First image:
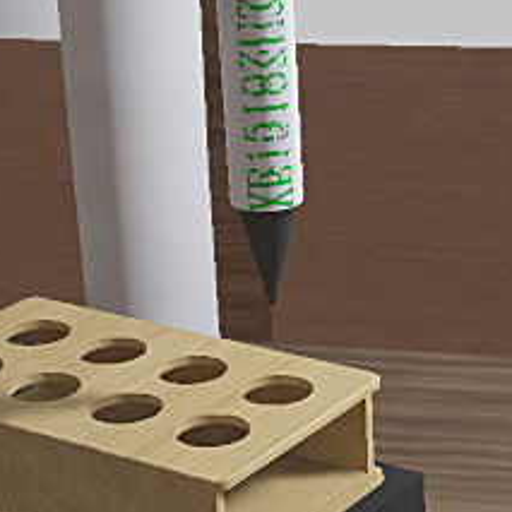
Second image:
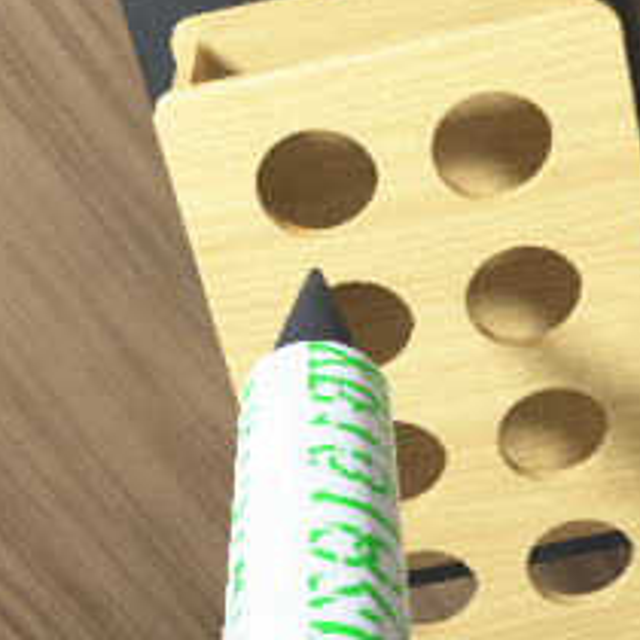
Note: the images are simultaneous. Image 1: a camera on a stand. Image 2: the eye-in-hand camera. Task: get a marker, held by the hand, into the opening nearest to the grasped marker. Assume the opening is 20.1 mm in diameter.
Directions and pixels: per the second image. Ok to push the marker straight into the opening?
Yes. It's lined up and straight, so slide it straight in.
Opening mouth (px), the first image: (276,390)
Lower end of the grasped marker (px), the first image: (272,303)
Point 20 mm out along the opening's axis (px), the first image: (272,321)
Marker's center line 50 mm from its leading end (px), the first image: (261,117)
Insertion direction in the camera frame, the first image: [0.05, 0.88, 0.47]
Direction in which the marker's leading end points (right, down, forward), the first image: [0.05, 0.88, 0.47]
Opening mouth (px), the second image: (317,184)
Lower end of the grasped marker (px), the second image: (315,273)
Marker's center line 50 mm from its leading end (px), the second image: (317,536)
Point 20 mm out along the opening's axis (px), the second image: (317,254)
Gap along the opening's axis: 25 mm
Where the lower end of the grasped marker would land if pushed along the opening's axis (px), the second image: (314,184)
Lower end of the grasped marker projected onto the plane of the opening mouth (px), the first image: (277,389)
